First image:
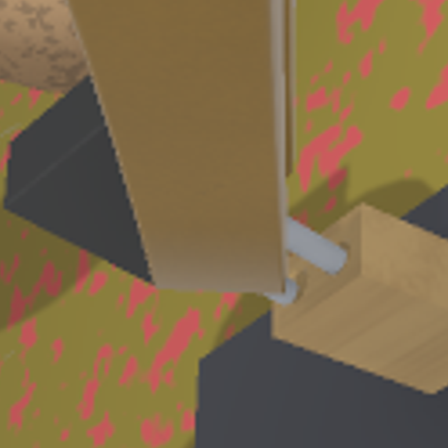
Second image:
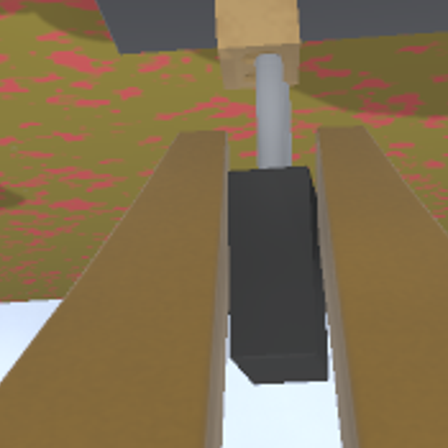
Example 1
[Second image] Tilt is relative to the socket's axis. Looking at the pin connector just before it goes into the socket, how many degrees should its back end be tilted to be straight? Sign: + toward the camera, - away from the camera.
-8°

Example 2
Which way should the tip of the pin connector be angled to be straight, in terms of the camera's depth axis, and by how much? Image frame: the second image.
Toward the camera, 8°

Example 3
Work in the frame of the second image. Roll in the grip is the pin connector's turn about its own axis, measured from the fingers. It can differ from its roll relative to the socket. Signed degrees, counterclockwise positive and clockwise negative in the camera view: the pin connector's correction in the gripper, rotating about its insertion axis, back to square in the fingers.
-6°

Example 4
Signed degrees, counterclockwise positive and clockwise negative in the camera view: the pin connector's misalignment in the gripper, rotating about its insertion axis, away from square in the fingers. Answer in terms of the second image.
6°

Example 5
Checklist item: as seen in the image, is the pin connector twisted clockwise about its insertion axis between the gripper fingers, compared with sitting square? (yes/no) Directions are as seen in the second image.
No

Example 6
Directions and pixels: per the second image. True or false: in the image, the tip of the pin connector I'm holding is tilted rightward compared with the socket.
True

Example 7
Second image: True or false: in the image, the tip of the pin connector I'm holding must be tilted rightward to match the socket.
False

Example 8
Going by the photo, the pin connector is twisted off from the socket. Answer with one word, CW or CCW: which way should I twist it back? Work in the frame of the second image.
CW

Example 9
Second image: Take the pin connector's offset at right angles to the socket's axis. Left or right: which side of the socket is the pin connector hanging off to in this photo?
right

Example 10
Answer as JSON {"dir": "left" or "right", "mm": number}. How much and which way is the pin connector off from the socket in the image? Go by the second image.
{"dir": "right", "mm": 1.5}
